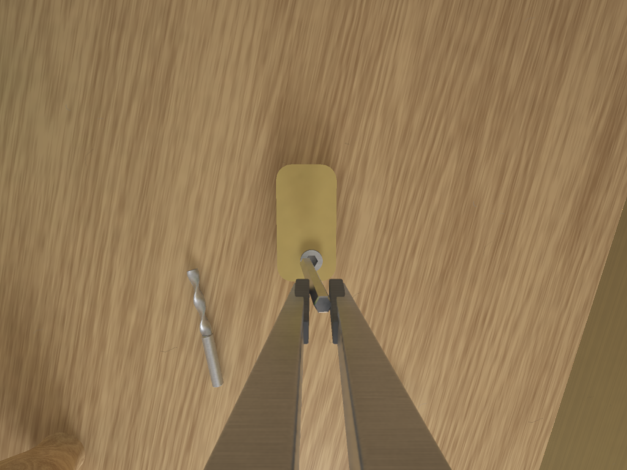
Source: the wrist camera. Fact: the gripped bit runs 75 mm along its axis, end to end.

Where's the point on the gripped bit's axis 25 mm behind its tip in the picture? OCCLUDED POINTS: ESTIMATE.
[310, 273]
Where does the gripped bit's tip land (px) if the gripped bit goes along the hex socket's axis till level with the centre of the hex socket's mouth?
[305, 260]
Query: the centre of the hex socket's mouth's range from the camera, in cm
22.1 cm
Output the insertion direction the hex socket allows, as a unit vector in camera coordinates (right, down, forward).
[-0.05, -0.11, 0.99]
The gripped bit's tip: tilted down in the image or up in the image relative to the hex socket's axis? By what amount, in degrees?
1 degree up
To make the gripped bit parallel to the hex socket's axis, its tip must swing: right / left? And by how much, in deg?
4 degrees right
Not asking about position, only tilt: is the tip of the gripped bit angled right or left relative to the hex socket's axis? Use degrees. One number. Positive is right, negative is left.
-4
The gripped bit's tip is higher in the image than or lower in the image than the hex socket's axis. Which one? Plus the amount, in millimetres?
0.4 mm higher
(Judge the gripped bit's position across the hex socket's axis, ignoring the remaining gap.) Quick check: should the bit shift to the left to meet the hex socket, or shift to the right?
It should shift to the right.
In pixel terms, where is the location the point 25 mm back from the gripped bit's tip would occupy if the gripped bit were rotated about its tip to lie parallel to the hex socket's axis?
[307, 272]
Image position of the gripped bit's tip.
[306, 263]
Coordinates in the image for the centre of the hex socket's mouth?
[311, 261]
